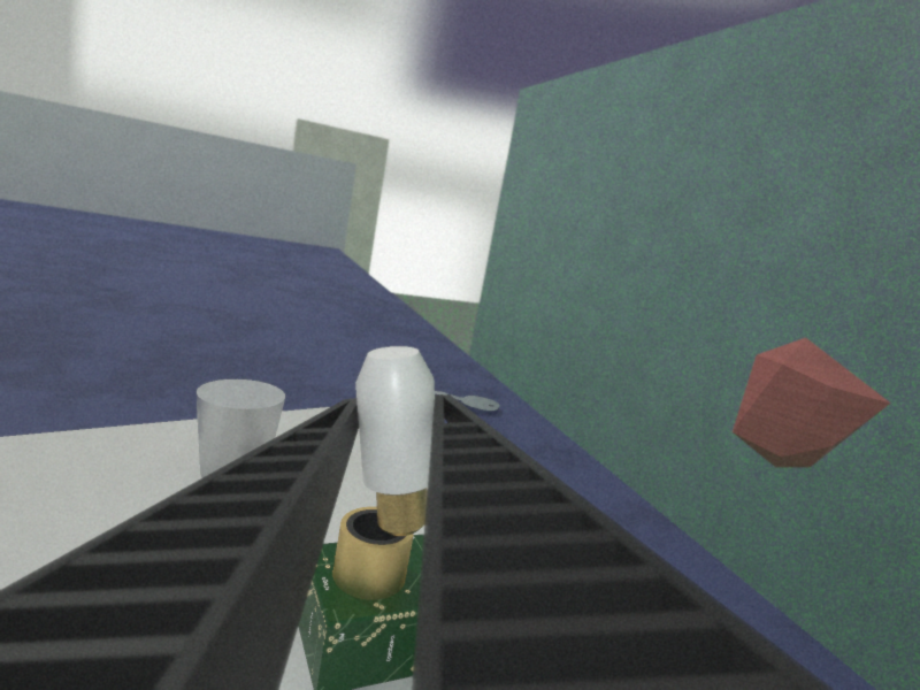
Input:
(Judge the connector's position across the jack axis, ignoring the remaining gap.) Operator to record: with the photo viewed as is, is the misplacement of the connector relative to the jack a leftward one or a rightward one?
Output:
Rightward
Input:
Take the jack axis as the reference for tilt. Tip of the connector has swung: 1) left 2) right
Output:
2
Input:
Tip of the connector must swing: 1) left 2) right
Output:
1
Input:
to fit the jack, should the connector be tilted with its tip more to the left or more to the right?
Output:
left
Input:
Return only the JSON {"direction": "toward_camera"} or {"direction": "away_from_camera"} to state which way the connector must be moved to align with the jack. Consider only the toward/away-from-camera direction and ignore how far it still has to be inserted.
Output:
{"direction": "away_from_camera"}
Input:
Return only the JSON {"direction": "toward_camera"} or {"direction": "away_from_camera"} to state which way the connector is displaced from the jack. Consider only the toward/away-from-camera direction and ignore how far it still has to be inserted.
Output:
{"direction": "toward_camera"}
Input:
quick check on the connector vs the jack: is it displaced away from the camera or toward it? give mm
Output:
toward the camera, 5 mm
